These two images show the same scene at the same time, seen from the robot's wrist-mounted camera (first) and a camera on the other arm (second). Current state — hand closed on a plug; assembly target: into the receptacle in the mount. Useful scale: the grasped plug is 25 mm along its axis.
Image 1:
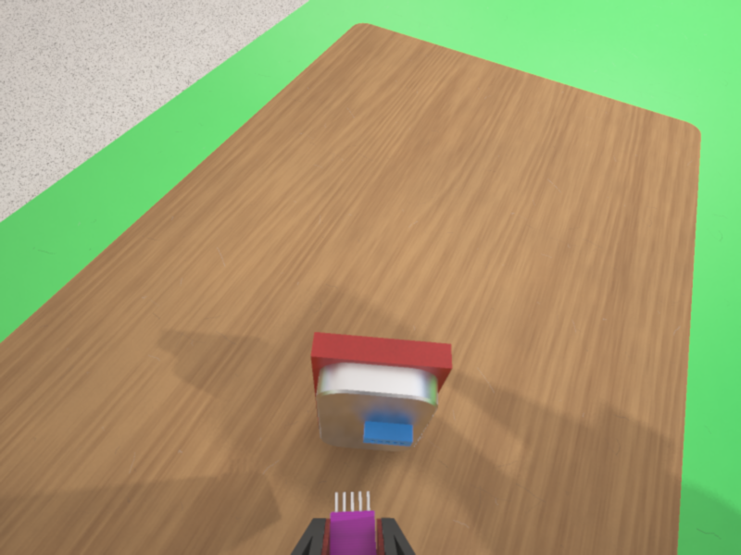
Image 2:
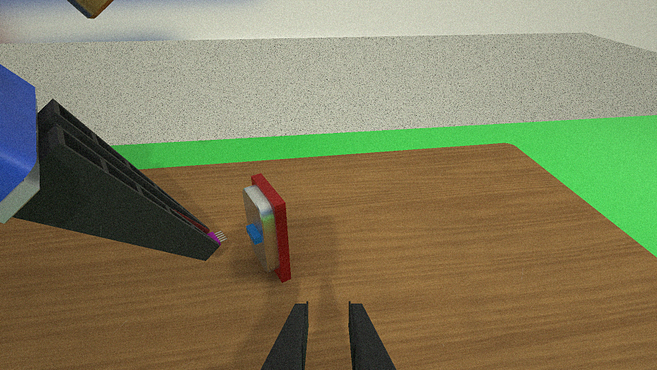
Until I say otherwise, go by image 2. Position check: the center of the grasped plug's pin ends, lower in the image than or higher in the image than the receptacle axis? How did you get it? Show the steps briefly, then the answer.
Leading end at [224, 234], receptacle at [250, 235]
Gap along the axis ≈ 16.3 mm
Pushed straight in, it lands at [245, 227]
Its miss has a component of 9.3 px toward the top of the picture
Scale that way ≈ 1.33 px/mm
Offset = 9.3 / 1.33 = 7.0 mm
Answer: higher
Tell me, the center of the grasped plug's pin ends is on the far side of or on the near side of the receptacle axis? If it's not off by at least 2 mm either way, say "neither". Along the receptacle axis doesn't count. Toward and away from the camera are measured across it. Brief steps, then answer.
Image 2: leading end at [224, 234], receptacle at [250, 235]
Image 1: leading end at [352, 492], receptacle at [387, 442]
Let g be the gap along the axis, d the offset away from image 2's camera, and s the offset downward in image 2
s ≈ -7.0 mm
In image 2 it looks 17.5 mm out along the axis: 0.98 g + 0.19 d = 17.5
In image 1 it looks -10.7 mm across the axis (right is positive): -0.79 d + 0.61 s = -10.7
Solving: g = 16.3 mm, d = 8.1 mm
Answer: far side
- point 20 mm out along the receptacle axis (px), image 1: [384, 507]
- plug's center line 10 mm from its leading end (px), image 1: [352, 527]
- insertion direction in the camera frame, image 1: [0.06, -0.82, 0.57]
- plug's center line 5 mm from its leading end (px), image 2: [217, 237]
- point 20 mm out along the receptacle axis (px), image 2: [223, 245]
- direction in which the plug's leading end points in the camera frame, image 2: [0.79, -0.34, 0.51]
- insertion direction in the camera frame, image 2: [0.85, -0.29, 0.44]
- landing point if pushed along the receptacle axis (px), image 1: [356, 439]
